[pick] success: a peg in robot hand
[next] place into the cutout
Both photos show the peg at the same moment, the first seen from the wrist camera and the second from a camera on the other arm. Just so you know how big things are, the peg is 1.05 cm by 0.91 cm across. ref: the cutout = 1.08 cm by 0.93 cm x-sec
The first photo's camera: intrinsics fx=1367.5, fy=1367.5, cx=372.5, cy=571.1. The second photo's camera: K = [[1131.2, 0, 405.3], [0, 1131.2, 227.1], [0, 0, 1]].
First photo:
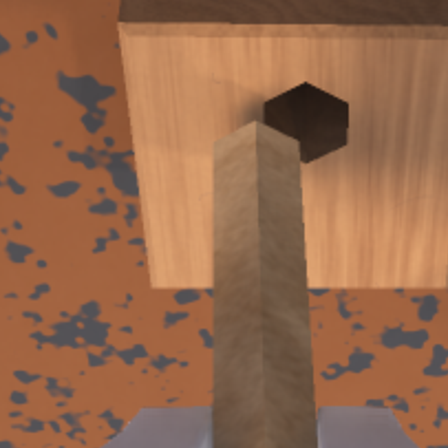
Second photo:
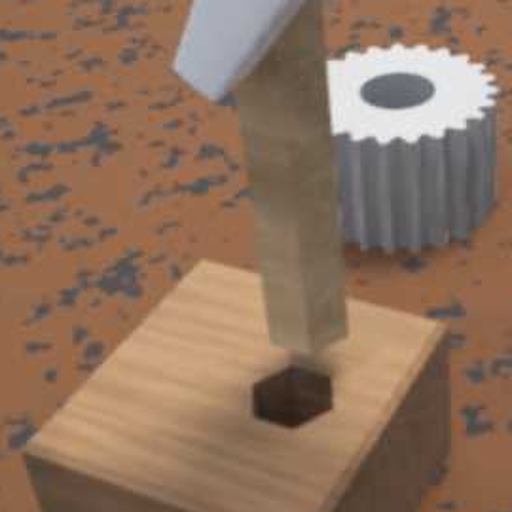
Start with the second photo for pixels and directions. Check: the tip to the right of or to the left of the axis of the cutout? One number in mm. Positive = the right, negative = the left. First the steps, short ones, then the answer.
Tip at [308, 324], cutout at [292, 396]
Gap along the axis ≈ 6.7 mm
Pushed straight in, it lands at [313, 366]
Its miss has a component of 24.8 px to the right
Scale that way ≈ 8.52 px/mm
Offset = 24.8 / 8.52 = 2.9 mm
So: 2.9
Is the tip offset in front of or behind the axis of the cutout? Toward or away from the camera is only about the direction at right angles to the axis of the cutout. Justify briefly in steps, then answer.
The second photo: tip at [308, 324], cutout at [292, 396]
The first photo: tip at [257, 162], cutout at [306, 124]
Let g be the gap along the axis, d the offset away from the second photo's camera, and s the offset to the right in the second photo
s ≈ 2.9 mm
In the second photo it looks 7.9 mm out along the axis: 0.72 g + 0.69 d - 0.01 s = 7.9
In the first photo it looks -5.4 mm across the axis (right is positive): -0.84 d - 0.54 s = -5.4
Solving: g = 6.6 mm, d = 4.6 mm
So: Behind
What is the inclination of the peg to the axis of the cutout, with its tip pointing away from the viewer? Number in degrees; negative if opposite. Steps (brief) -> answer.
Tip at [308, 324]
30 mm back along its center line: [285, 104]
If it were straight, that would be at [282, 98]
The difference has a component of 6.0 px toward the viewer
At about 4.87 px/mm, that's 6.0 / 4.87 = 1.2 mm
Its rear end leans asin(1.2 / 30) = 2° that way, so its tip points away from the viewer
So: 2
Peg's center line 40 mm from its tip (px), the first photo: [265, 434]
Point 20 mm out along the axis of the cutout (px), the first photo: [308, 245]
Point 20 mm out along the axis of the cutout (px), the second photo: [274, 260]
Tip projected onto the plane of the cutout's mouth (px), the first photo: [257, 124]
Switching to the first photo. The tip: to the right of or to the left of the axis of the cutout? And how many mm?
Left, 5.4 mm
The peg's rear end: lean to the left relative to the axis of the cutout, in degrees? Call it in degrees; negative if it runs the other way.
-2
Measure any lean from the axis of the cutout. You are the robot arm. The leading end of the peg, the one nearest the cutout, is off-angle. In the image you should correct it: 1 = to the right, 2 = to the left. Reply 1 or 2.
1
